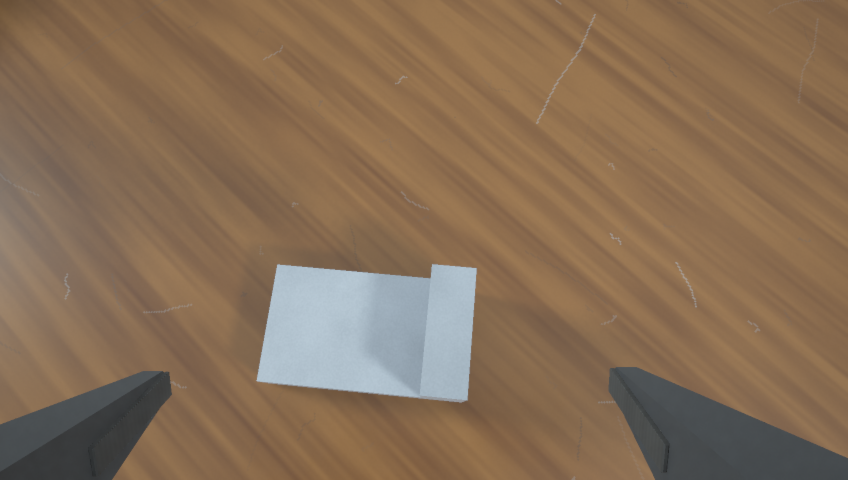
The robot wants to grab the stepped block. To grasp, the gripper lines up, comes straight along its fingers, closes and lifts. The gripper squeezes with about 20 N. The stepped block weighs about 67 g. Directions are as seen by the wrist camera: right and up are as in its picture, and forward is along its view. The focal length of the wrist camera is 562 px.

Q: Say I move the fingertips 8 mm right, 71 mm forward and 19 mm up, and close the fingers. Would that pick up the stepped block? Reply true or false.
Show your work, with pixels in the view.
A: Open fingertips: [277, 283] and [566, 280]
Their height above the table: 29 mm
Way in: clear.
The fingers overlap it by 13 mm from their tips.
Width at the pads: 15 mm
Once gripped, the pads press on it head-on.
Weight: about 67 g
Center of mass: [385, 333]
The pads can hold that.
Answer: true
